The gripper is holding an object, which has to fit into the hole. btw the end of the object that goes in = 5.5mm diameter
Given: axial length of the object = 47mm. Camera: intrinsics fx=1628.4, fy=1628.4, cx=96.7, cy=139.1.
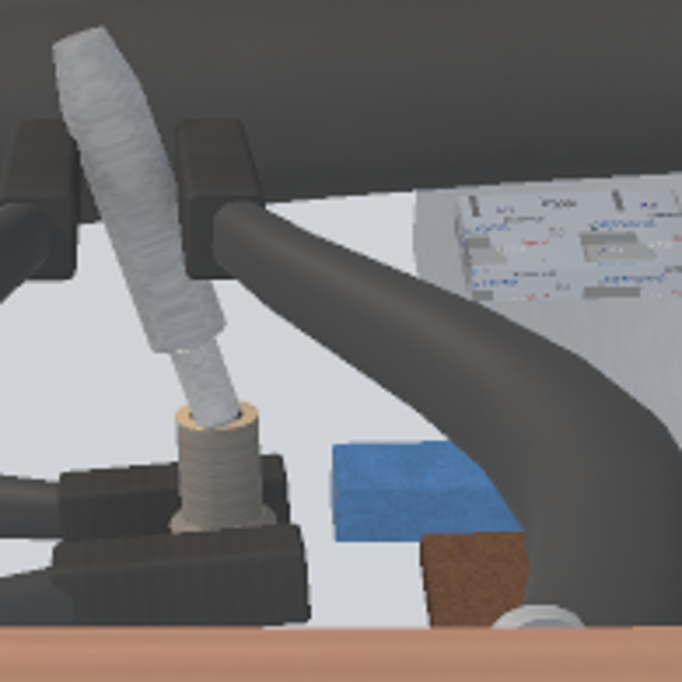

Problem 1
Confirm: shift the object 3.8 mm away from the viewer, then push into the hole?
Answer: Not yet. Tilt the object's rear end 16 degrees to the right, pivoting on its tip. Then make that move, and push it straight in.
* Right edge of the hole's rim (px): (243, 413)
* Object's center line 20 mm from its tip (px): (161, 262)
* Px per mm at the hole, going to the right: 8.6
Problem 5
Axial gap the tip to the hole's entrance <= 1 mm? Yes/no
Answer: Yes
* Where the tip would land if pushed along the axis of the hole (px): (220, 426)
